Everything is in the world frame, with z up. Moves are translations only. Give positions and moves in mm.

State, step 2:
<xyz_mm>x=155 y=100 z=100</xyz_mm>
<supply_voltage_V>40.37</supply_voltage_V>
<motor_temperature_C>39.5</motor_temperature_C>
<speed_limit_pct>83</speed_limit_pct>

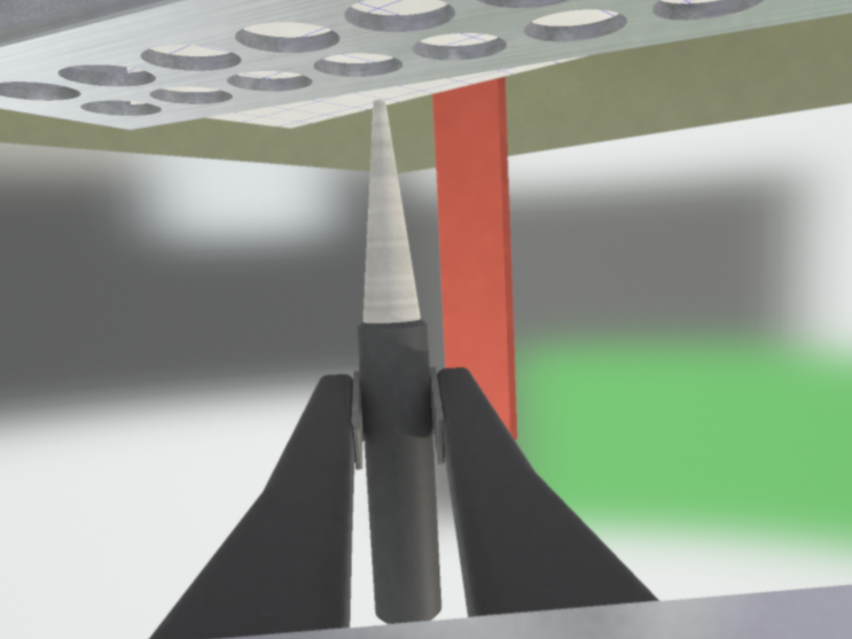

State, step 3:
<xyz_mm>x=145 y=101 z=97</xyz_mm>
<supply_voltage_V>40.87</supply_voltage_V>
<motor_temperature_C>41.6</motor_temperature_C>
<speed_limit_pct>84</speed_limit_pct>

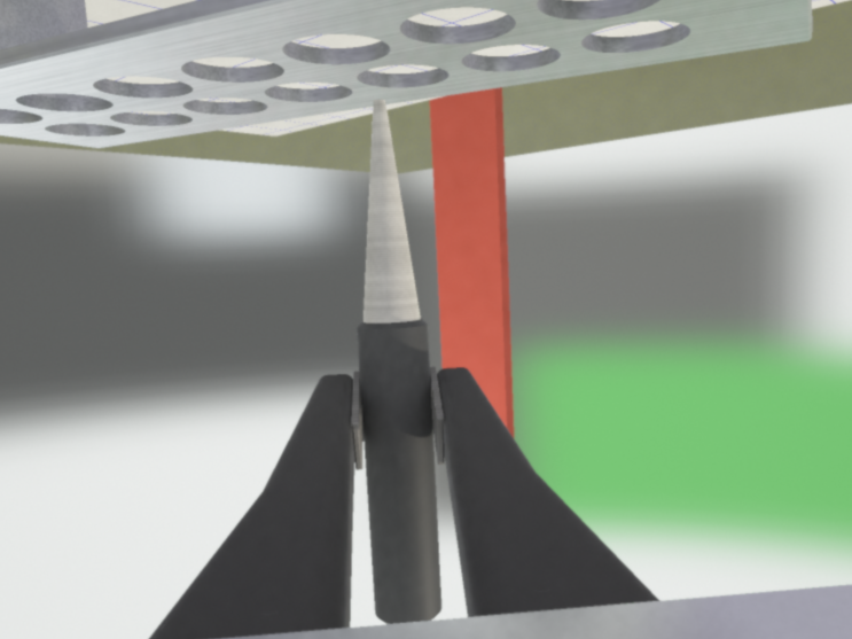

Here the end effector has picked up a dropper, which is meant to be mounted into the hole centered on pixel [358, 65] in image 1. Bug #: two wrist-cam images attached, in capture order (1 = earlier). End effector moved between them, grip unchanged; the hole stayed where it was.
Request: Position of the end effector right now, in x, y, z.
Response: x=145 y=101 z=97
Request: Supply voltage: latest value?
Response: 40.87 V
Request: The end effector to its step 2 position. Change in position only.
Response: x=10 y=-1 z=3
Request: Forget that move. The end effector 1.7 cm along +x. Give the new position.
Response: x=162 y=101 z=97
